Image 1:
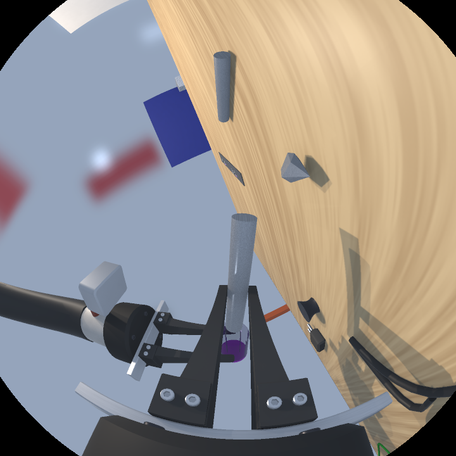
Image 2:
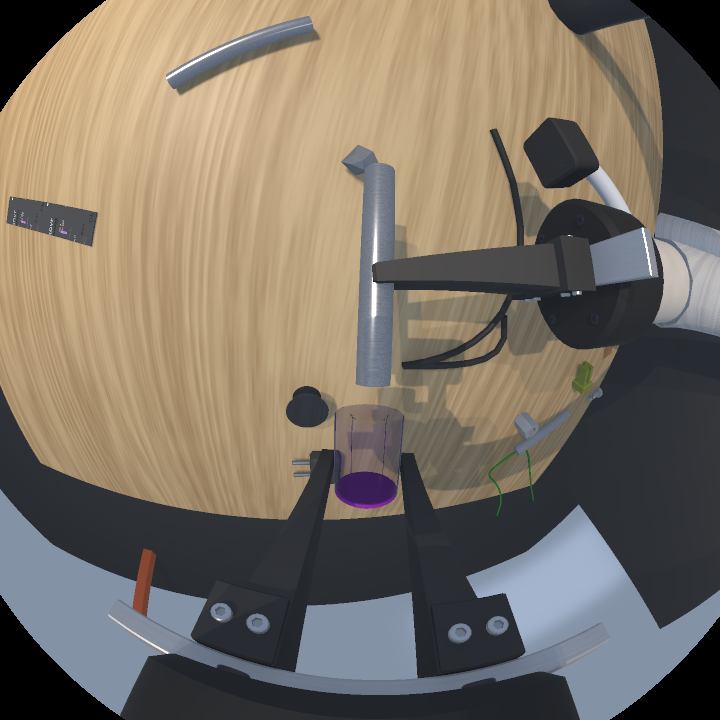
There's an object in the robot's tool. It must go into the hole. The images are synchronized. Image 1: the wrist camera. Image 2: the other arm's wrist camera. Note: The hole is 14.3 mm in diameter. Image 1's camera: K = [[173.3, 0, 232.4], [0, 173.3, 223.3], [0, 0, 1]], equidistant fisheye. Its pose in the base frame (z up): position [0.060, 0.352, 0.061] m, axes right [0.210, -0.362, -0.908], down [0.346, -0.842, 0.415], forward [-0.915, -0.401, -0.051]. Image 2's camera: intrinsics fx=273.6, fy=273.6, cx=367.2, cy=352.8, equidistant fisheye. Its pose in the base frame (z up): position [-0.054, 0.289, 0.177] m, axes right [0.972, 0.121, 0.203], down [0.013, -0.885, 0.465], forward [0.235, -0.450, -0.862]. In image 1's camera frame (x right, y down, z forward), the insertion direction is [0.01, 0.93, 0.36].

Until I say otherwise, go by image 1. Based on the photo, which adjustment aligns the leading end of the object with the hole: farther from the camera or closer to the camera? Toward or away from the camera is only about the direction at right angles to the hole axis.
farther
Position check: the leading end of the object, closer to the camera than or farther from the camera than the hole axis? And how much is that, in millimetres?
1.0 mm closer
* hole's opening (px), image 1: (233, 332)
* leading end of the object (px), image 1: (233, 326)
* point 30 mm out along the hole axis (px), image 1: (232, 312)
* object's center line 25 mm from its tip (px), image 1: (236, 307)
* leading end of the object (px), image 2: (373, 384)
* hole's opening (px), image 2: (369, 414)
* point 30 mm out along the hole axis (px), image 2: (372, 340)
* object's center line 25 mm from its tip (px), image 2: (375, 321)
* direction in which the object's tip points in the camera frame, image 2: [-0.03, 1.00, 0.04]
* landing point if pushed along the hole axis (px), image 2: (371, 413)
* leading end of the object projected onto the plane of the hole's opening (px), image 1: (234, 333)
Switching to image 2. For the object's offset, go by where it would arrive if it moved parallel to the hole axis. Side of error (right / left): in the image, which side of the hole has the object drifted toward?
Right
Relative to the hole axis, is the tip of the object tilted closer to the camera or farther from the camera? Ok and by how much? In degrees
3.9° closer
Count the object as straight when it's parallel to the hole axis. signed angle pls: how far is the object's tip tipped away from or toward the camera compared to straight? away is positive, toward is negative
-3.9°
